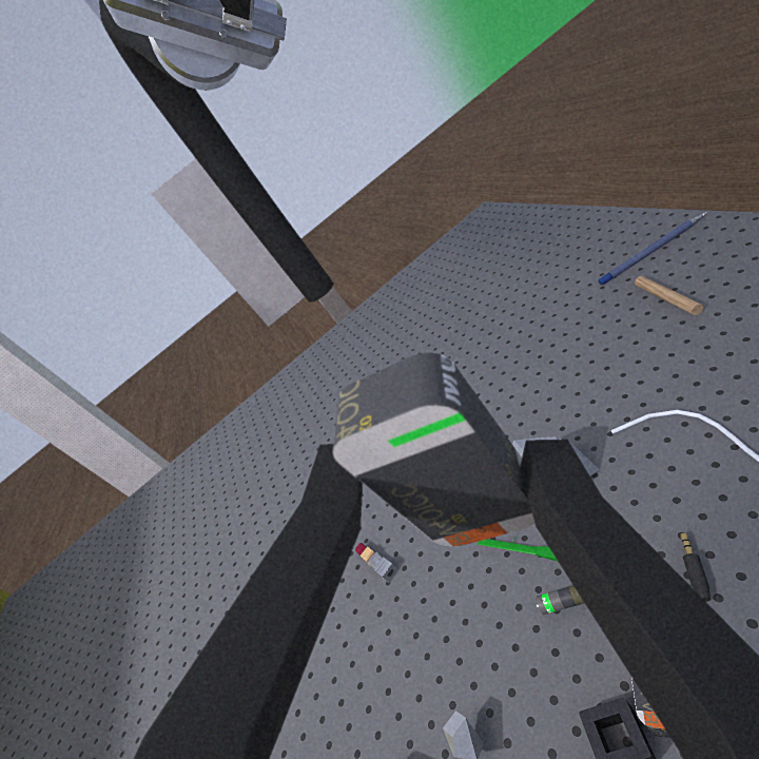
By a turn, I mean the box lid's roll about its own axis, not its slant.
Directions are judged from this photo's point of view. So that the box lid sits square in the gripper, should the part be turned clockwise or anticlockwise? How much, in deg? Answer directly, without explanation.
30° clockwise
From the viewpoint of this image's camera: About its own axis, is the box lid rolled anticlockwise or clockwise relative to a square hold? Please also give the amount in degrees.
30° anticlockwise
